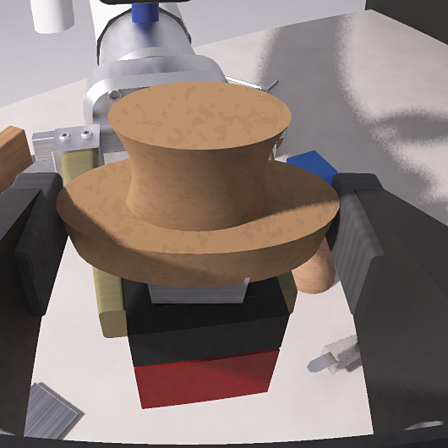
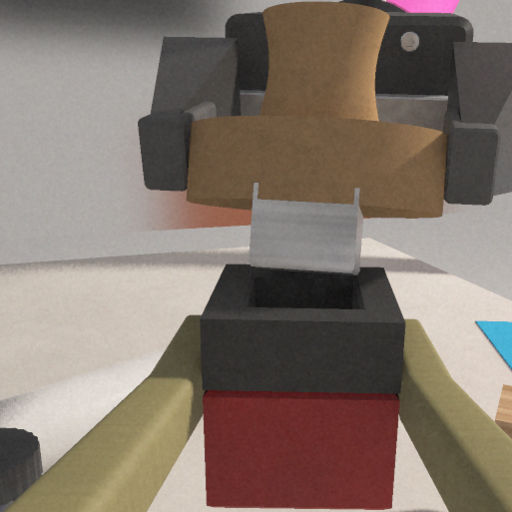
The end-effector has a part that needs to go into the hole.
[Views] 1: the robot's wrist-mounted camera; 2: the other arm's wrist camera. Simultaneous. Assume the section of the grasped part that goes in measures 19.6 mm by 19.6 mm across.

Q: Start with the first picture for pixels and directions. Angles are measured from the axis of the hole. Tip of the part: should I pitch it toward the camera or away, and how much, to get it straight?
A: Toward, 17.6°

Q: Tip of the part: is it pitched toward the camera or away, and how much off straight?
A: Away, 17.6°

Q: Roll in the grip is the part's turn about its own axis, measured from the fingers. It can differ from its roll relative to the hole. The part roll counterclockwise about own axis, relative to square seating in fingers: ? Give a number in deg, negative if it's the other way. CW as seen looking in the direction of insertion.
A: 0.1

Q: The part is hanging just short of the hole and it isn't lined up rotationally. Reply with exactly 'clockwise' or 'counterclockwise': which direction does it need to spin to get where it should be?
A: counterclockwise

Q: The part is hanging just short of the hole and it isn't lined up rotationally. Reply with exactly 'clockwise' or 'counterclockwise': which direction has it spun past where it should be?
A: clockwise

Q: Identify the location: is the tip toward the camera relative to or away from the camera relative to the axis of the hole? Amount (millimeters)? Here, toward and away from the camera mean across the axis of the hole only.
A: Toward, 2.5 mm

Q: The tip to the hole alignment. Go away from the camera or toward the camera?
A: Away
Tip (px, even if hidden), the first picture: (196, 263)
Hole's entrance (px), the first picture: (197, 264)
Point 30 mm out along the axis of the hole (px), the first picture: (199, 160)
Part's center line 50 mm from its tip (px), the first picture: (199, 115)
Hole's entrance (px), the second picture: (304, 289)
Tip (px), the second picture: (307, 271)
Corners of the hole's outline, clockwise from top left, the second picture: (255, 273), (353, 275), (361, 308), (246, 305)
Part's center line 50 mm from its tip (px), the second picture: (325, 18)
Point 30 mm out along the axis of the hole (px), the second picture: (307, 132)
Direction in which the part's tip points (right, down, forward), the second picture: [-0.07, 1.00, 0.02]
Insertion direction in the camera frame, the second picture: [-0.03, 0.95, 0.32]
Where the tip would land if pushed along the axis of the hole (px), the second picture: (307, 285)
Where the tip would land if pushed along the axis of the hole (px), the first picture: (196, 272)

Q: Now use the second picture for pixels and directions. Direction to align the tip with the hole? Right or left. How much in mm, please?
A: Left, 0.6 mm
